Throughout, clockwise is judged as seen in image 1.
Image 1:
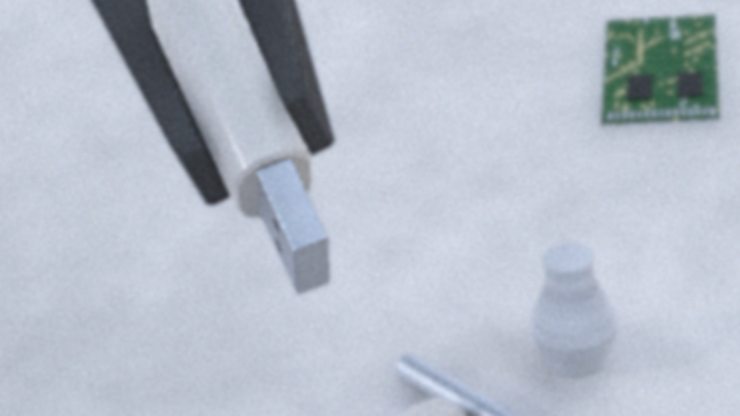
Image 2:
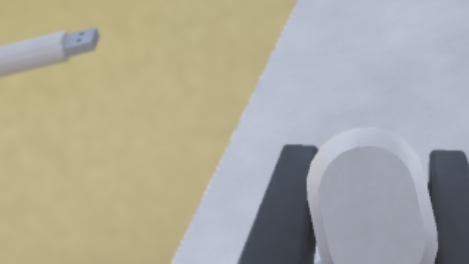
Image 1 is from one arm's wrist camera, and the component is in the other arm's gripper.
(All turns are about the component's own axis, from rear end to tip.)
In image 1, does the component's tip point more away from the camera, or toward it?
toward
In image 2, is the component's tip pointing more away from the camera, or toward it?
away
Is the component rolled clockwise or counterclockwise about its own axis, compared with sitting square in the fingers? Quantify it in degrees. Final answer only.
14.0° clockwise
